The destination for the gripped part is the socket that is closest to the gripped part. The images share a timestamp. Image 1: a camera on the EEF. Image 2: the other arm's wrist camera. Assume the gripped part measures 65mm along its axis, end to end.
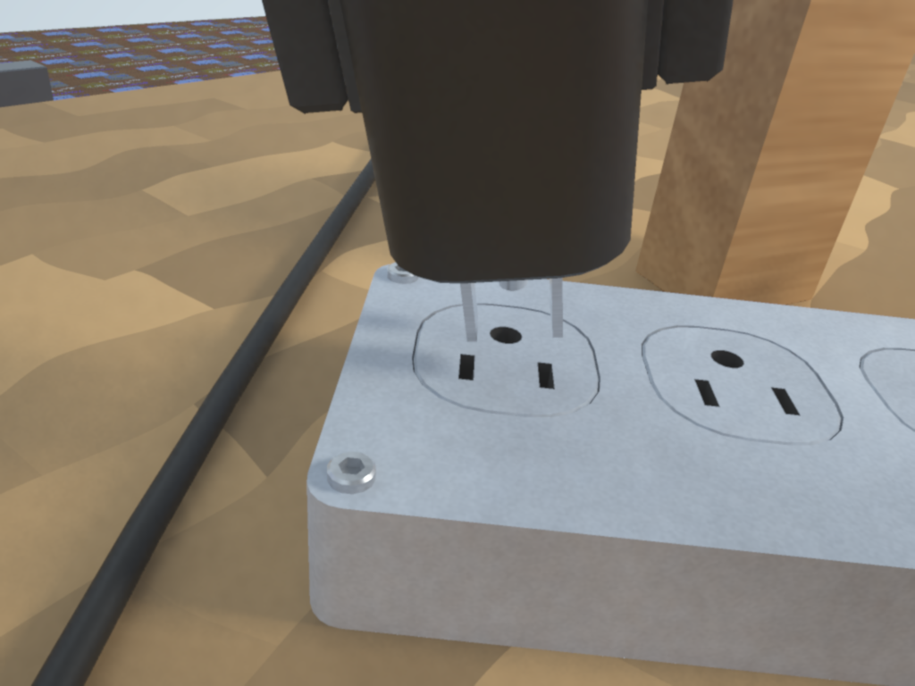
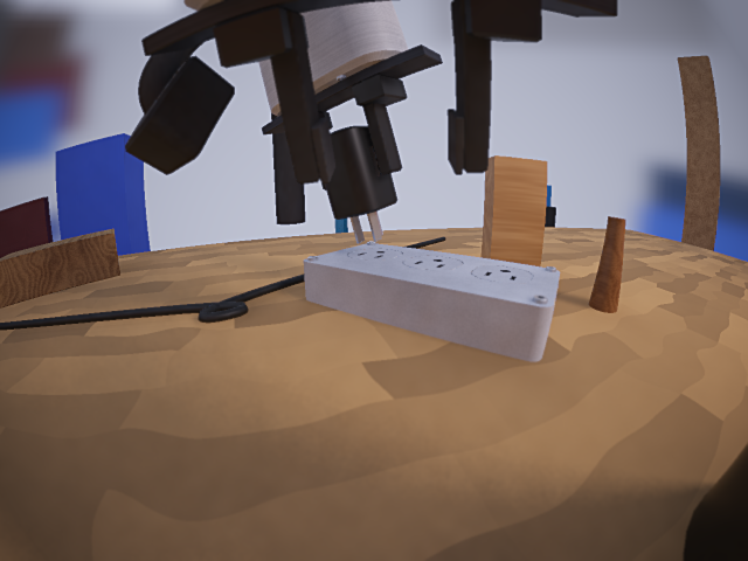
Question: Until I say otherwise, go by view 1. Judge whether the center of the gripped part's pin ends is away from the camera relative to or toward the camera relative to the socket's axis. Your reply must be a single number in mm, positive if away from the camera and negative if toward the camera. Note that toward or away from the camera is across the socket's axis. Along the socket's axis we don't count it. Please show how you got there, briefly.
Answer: View 1: leading end at (513, 306), socket at (506, 353)
View 2: leading end at (374, 238), socket at (375, 253)
Let g be the gap along the axis, d the offset away from view 1's camera, and s the offset to the right in view 1
s ≈ 0.0 mm
In view 1 it looks 7.5 mm out along the axis: 0.84 g + 0.54 d = 7.5
In view 2 it looks -0.5 mm across the axis (right is positive): 0.65 d + 0.76 s = -0.5
Solving: g = 9.4 mm, d = -0.8 mm
So: -0.8

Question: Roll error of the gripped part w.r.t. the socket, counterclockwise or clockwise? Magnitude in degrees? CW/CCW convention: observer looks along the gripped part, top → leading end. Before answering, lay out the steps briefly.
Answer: Across its leading end, its midline runs from (469, 309) to (559, 304)
Matched to the socket, that would run from (469, 308) to (559, 304)
So it's rolled about 0°
So: 0°

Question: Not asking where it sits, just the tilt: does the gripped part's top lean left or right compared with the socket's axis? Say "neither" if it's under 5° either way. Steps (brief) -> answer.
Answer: Leading end at (513, 306)
30 mm back along its center line: (502, 126)
If it were straight, that would be at (544, 114)
The difference has a component of 38.3 px left
At about 7.56 px/mm, that's 38.3 / 7.56 = 5.1 mm
Its top leans asin(5.1 / 30) = 10° that way, so its leading end points right
So: left

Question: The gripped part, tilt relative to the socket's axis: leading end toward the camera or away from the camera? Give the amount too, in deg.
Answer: 11° away

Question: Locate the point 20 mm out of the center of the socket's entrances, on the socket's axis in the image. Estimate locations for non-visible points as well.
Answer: (523, 243)

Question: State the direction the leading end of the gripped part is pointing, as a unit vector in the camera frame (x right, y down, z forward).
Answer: [0.10, 0.74, 0.66]

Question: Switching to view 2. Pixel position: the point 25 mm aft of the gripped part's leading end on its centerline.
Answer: (363, 198)

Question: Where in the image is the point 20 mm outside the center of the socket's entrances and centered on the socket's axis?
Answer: (375, 220)

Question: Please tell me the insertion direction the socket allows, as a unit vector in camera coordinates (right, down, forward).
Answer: [0.01, 0.96, 0.29]

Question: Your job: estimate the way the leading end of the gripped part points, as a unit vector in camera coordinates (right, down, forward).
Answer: [0.25, 0.92, 0.31]

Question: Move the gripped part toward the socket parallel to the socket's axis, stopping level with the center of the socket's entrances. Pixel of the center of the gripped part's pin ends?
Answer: (374, 254)

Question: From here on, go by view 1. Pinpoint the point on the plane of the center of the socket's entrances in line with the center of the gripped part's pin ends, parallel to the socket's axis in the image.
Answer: (505, 356)
